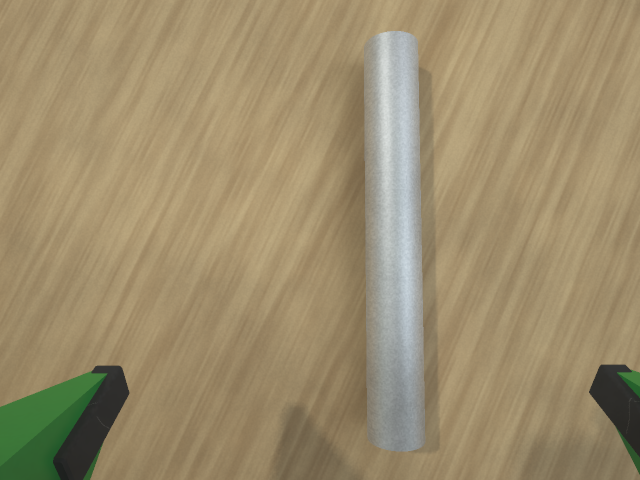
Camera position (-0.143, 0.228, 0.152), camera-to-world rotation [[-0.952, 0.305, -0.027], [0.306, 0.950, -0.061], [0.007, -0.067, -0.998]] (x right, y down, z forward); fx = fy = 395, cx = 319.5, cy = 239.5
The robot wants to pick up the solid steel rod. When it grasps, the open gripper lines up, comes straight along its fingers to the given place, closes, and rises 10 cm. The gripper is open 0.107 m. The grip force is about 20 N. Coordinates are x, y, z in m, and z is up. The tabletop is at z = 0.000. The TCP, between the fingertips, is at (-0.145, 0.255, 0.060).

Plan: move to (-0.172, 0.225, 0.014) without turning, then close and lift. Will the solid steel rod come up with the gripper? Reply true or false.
true

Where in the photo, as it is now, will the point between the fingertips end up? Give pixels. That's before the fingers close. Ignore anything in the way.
(392, 232)
